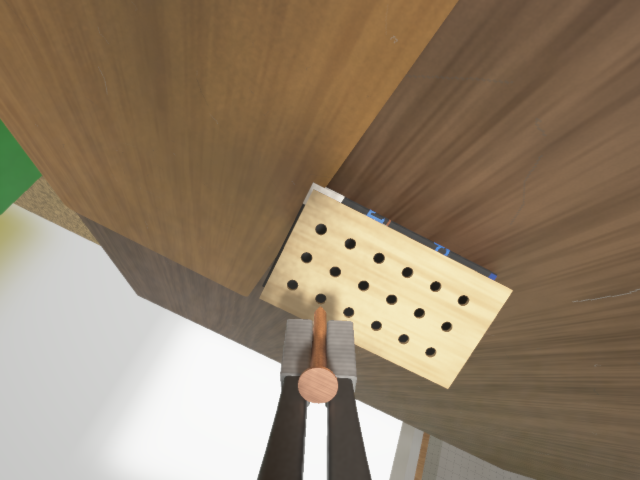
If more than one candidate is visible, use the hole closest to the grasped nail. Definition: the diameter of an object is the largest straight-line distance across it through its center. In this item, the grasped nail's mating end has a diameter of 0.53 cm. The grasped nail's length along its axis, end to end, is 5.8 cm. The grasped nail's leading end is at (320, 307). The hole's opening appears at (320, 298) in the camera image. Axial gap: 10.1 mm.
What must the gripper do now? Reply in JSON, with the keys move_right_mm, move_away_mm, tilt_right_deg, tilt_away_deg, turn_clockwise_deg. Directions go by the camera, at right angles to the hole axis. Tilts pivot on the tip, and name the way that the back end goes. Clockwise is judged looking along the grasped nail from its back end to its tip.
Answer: {"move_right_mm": 0.0, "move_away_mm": 0.0, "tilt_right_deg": 0, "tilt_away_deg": 0, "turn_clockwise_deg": 0}
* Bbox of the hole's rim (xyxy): [315, 293, 326, 304]
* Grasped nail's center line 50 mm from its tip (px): (318, 369)
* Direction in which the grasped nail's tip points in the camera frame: [0.03, -0.19, 0.98]
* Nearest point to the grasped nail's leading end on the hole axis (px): (320, 307)
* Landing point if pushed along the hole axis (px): (320, 298)
